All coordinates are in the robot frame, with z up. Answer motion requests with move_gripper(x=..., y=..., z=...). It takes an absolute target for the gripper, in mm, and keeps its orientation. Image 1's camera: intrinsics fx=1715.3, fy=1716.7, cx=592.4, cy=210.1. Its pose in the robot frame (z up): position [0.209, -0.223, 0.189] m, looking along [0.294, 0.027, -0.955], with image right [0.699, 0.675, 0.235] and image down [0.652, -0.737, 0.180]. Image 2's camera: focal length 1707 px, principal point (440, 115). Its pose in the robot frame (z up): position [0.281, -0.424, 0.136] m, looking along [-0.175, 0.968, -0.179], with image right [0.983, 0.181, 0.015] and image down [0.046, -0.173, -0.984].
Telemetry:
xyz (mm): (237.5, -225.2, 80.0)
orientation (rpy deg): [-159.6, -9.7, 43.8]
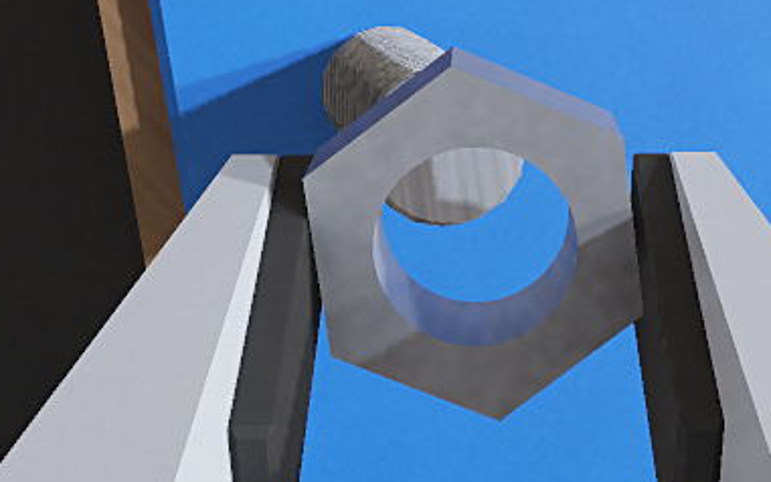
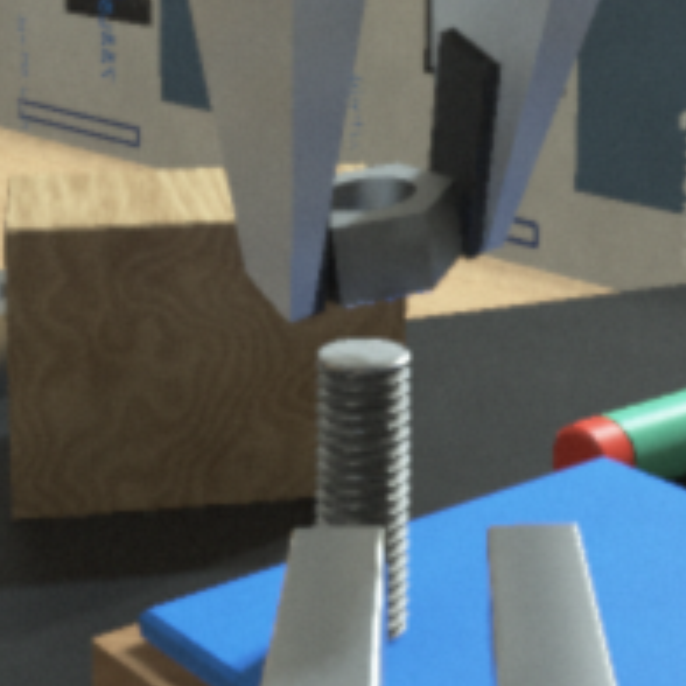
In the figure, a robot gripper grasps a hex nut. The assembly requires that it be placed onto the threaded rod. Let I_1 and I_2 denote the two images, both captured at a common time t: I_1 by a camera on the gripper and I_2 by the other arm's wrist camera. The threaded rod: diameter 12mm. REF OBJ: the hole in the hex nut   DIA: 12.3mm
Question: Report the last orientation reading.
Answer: [-159.6, -9.7, 43.8]
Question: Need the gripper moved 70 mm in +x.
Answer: move_gripper(x=307.5, y=-225.2, z=80.0)
